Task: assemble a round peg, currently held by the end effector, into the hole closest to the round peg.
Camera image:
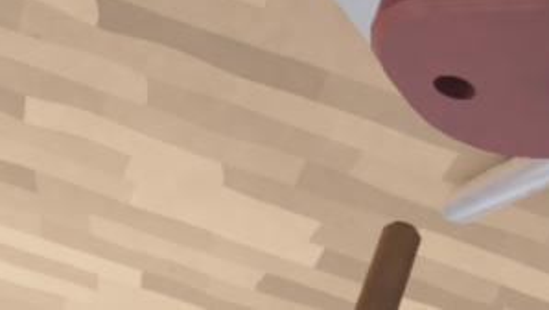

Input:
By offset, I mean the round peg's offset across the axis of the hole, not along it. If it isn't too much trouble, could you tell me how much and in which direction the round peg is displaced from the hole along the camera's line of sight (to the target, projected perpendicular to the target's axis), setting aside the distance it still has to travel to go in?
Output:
1 mm away from the camera
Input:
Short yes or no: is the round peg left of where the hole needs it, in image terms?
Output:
Yes
